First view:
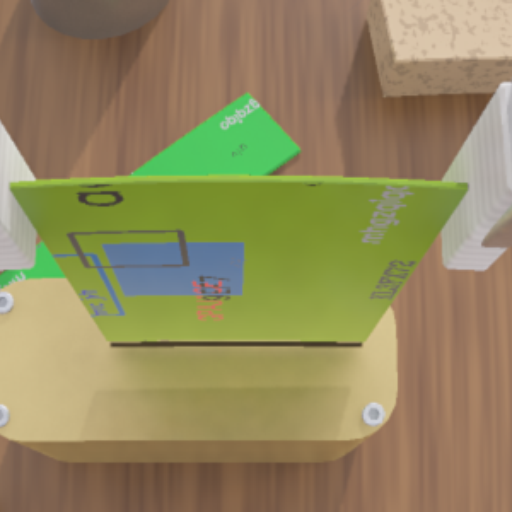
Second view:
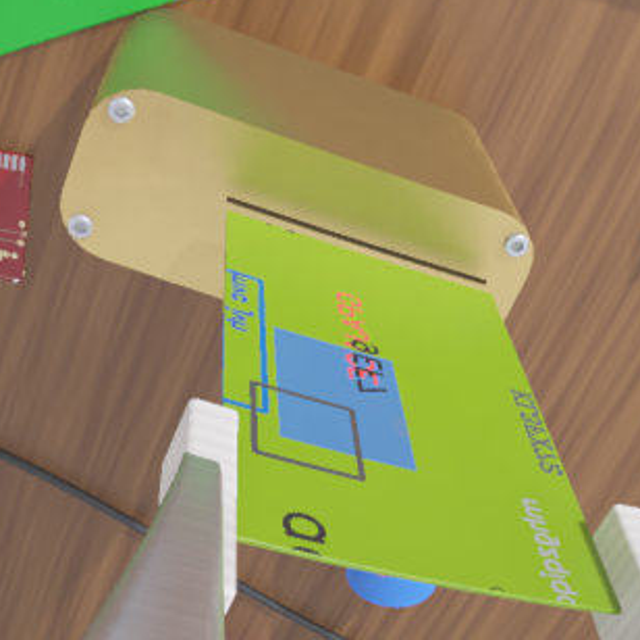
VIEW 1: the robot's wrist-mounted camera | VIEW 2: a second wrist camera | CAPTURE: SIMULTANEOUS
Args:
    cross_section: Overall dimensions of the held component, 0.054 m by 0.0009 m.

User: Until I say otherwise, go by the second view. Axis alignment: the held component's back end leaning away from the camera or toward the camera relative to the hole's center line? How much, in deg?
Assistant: away, 0.3°
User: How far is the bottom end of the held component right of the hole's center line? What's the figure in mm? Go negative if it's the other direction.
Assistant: 0.0
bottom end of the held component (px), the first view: x=236, y=338
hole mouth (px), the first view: x=236, y=343
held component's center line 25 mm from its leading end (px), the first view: x=236, y=308
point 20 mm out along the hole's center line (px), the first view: x=236, y=321
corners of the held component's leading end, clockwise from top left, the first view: x=113, y=337, x=358, y=337, x=358, y=341, x=113, y=341
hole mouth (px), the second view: x=360, y=243
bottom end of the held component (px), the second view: x=362, y=255
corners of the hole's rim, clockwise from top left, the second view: x=233, y=197, x=482, y=278, x=480, y=283, x=231, y=203
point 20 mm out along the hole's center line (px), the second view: x=370, y=295
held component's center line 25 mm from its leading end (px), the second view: x=377, y=325
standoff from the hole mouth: 5.1 mm
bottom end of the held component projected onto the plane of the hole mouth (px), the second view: x=360, y=243
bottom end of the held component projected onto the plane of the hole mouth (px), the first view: x=236, y=343
